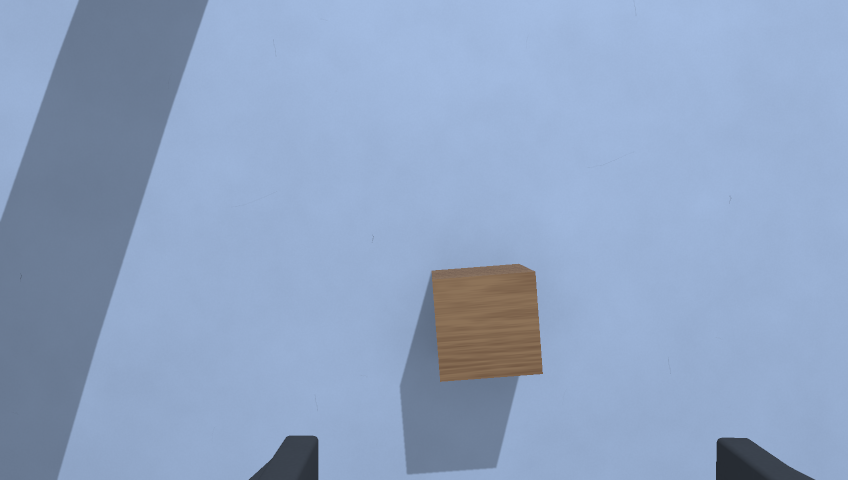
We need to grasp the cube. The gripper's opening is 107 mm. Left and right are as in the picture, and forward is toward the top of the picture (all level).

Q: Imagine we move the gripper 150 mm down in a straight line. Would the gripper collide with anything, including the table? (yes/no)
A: yes
